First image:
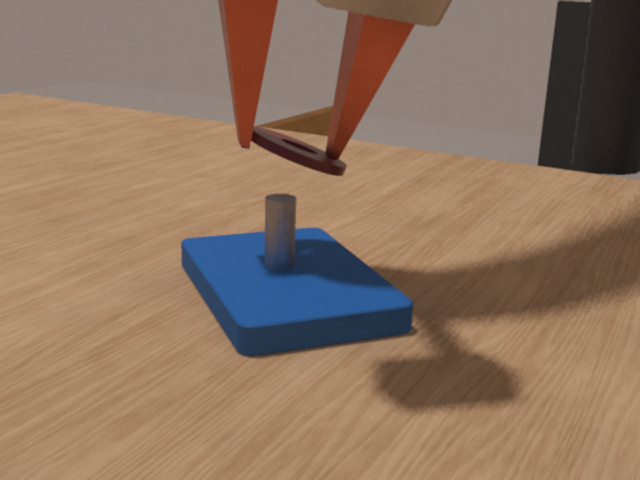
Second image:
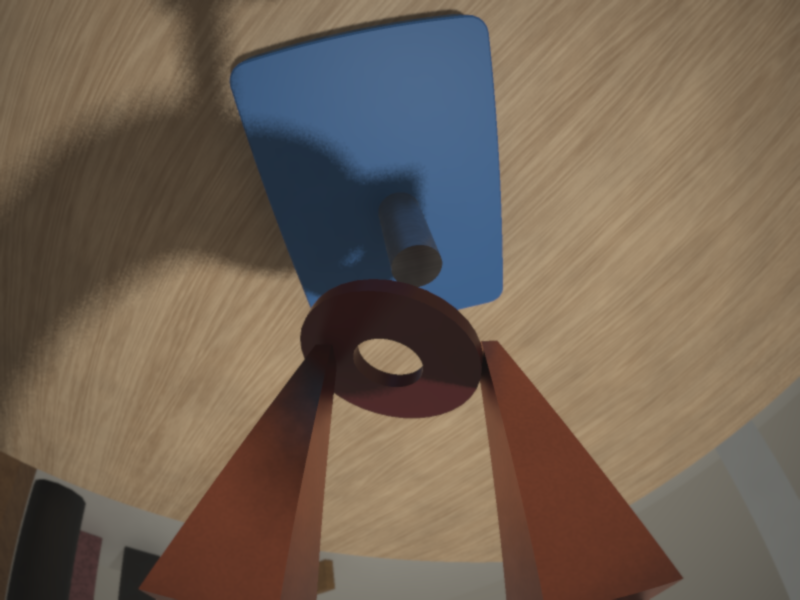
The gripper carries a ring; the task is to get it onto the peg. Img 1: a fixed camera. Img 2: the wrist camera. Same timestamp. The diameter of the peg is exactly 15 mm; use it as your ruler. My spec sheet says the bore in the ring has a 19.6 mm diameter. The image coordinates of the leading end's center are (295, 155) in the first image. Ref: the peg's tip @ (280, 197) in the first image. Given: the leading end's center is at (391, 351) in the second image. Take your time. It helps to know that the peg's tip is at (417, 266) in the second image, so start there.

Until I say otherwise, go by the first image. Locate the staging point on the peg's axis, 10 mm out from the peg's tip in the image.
(281, 177)
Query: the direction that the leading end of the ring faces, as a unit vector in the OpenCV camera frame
[-0.38, 0.90, 0.21]
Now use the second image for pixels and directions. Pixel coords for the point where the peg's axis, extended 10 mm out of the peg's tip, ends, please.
(423, 288)
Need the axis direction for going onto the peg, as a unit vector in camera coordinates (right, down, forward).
[-0.15, -0.63, 0.76]
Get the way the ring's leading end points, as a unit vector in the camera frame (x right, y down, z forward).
[0.21, -0.63, 0.75]
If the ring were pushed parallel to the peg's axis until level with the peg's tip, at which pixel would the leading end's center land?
(384, 312)
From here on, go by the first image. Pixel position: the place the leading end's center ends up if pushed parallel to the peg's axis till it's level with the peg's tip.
(294, 188)
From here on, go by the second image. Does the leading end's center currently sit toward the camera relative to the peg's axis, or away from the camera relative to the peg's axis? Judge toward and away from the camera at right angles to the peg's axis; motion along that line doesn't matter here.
away
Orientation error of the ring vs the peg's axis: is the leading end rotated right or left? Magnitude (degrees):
right, 20 degrees
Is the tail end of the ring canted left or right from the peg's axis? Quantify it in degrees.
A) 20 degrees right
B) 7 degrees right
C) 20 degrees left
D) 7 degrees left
C
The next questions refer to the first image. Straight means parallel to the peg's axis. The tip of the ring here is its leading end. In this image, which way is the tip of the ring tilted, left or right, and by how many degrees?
Left, 20 degrees
